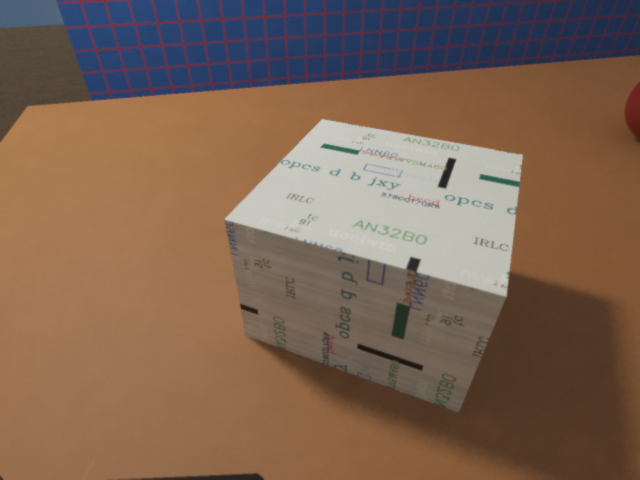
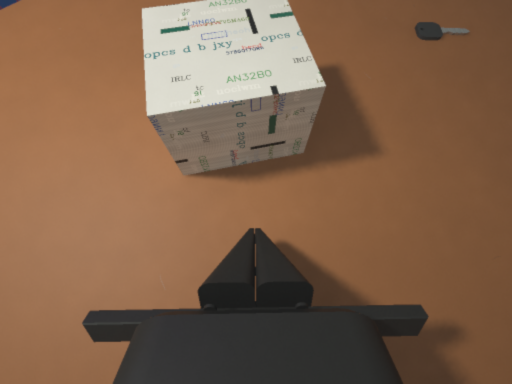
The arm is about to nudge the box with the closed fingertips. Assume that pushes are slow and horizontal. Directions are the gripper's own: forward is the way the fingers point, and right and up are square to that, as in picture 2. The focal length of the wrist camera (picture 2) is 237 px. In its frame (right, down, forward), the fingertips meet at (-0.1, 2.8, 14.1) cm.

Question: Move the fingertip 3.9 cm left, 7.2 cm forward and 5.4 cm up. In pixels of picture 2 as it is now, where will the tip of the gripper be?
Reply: (200, 118)

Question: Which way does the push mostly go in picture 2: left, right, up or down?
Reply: up

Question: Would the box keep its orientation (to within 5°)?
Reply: No

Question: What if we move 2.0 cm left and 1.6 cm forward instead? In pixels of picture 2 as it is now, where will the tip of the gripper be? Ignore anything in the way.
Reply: (224, 222)

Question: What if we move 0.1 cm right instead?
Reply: (257, 238)
